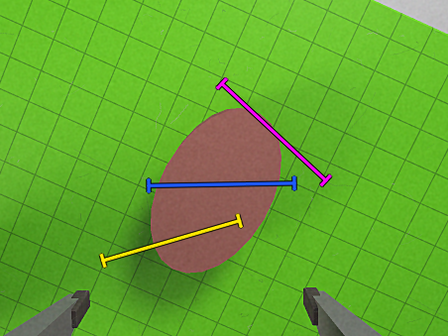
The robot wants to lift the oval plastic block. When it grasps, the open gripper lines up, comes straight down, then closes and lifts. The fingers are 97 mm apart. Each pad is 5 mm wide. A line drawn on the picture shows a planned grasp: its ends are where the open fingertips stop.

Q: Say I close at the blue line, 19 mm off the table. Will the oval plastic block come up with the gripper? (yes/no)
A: yes
